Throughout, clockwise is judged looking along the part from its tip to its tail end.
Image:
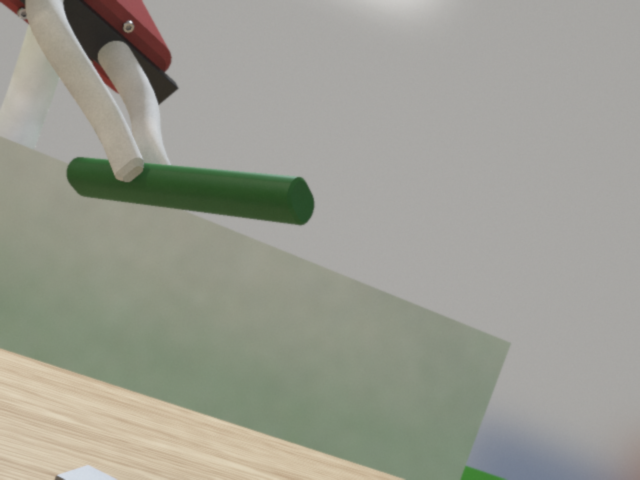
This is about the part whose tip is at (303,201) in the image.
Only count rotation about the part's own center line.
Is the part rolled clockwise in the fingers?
Yes
